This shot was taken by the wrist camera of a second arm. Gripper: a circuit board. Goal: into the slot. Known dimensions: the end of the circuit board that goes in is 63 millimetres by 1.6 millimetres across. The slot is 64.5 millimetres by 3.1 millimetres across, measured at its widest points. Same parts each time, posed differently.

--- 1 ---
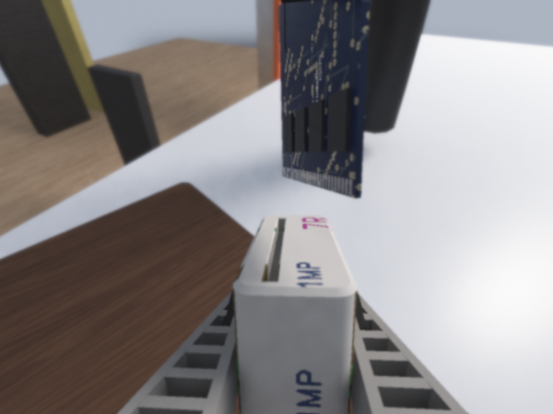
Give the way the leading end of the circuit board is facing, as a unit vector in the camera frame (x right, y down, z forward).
[0.03, 0.97, 0.25]

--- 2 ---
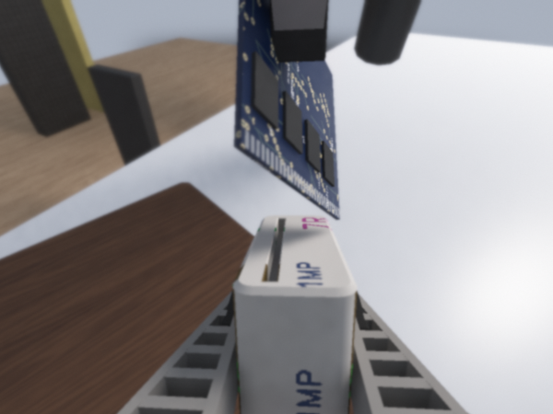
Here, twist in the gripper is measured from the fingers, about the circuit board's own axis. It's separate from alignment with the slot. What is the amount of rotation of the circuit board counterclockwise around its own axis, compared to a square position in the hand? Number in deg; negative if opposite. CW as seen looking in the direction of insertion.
-24
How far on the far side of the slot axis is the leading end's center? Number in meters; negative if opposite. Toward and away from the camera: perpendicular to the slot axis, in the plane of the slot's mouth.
-0.0134
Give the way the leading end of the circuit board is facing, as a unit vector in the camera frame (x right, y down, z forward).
[0.00, 0.97, -0.22]

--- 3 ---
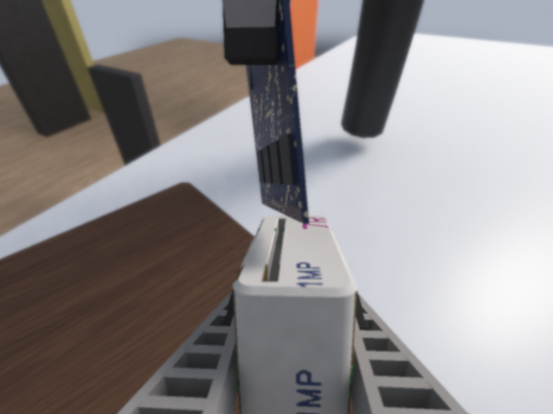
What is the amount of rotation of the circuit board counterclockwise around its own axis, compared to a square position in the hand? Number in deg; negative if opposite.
16
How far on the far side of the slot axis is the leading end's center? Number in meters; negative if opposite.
0.0081
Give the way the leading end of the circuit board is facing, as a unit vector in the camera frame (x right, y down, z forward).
[0.11, 0.98, 0.18]

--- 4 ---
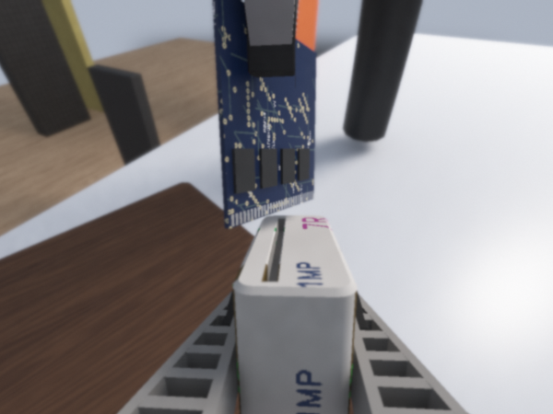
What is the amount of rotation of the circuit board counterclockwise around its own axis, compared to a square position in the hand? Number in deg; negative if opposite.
-26
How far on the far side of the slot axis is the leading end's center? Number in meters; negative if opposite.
0.0158
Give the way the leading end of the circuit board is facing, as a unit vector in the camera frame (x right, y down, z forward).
[0.02, 0.97, 0.24]

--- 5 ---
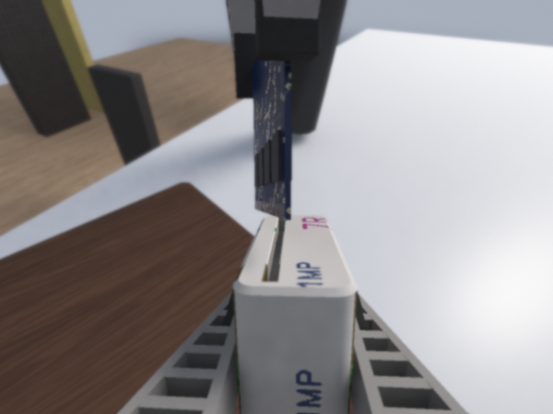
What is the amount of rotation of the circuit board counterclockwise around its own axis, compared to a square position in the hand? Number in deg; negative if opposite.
0
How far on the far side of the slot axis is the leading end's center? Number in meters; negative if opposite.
0.0079
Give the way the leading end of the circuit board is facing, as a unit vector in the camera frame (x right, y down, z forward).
[0.01, 0.99, 0.10]

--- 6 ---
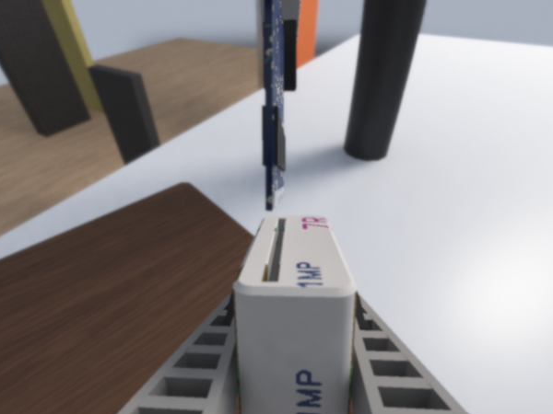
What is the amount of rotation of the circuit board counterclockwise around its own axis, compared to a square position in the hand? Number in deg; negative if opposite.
0
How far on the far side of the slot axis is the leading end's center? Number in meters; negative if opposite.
0.0000
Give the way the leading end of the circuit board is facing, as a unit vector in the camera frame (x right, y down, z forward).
[0.00, 0.99, 0.16]
